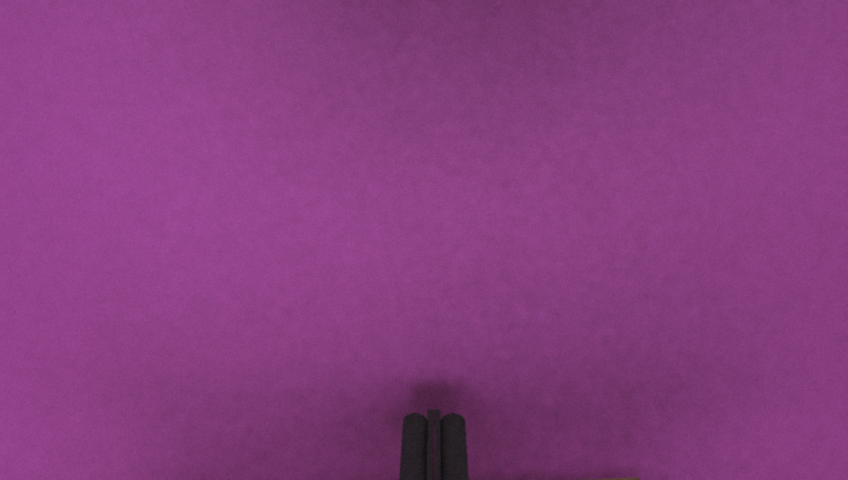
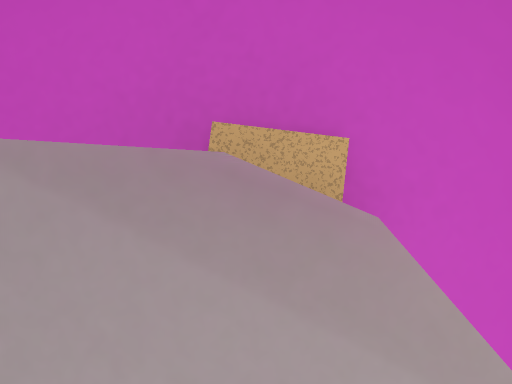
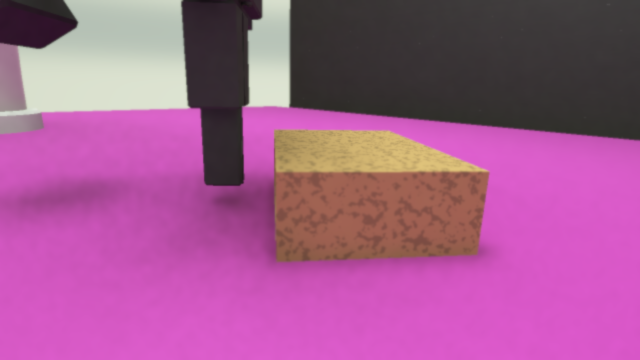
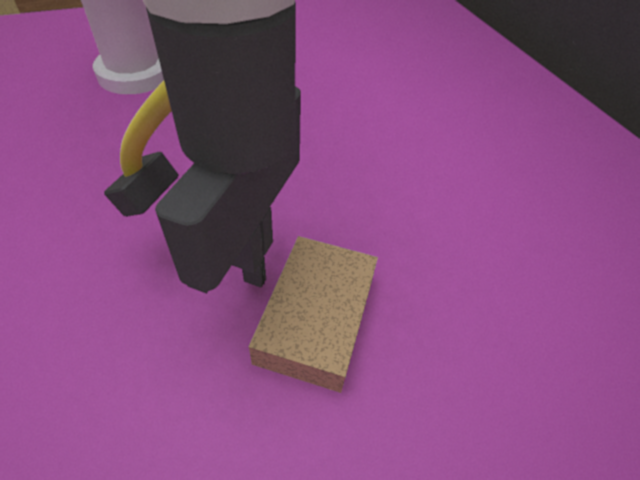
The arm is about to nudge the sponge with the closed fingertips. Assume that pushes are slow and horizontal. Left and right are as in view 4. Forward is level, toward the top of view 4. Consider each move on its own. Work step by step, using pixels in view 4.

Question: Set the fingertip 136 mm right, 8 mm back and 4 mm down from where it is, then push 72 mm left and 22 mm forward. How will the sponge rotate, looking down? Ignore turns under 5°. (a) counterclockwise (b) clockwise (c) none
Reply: Center of mass: (317, 308)
Path: (421, 295) to (333, 271)
Looking along the push, its line passes 44 mm right of the center of mass.
Pushing on the right turns it counterclockwise.
Answer: a

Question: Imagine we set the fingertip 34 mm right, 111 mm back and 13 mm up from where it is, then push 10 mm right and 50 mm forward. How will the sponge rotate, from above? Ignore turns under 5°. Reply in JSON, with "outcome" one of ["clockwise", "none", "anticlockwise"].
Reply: Center of mass: (317, 308)
Path: (291, 416) to (309, 343)
The line of the push goes through the center of mass.
That leaves almost no lever to turn it.
Answer: {"outcome": "none"}

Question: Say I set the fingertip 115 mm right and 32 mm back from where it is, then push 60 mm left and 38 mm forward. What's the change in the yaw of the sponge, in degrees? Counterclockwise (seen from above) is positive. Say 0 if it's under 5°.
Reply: Center of mass: (317, 308)
Path: (399, 318) to (322, 275)
Looking along the push, its line passes 31 mm right of the center of mass.
Pushing on the right turns it counterclockwise.
Answer: 37

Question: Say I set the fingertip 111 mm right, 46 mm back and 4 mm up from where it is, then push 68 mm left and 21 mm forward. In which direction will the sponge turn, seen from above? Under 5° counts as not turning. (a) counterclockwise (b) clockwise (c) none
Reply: Center of mass: (317, 308)
Path: (397, 332) to (306, 306)
The line of the push goes through the center of mass.
That leaves almost no lever to turn it.
Answer: c

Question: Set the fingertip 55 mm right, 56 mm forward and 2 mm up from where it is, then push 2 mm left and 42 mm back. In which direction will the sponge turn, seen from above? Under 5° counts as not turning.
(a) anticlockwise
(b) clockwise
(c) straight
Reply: Center of mass: (317, 308)
Path: (322, 229) to (320, 267)
The line of the push goes through the center of mass.
That leaves almost no lever to turn it.
Answer: c

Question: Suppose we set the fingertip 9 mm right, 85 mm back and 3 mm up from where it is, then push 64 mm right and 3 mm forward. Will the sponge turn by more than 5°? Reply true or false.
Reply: Center of mass: (317, 308)
Path: (256, 381) to (349, 380)
Looking along the push, its line passes 55 mm right of the center of mass.
Pushing on the right turns it counterclockwise.
Answer: true
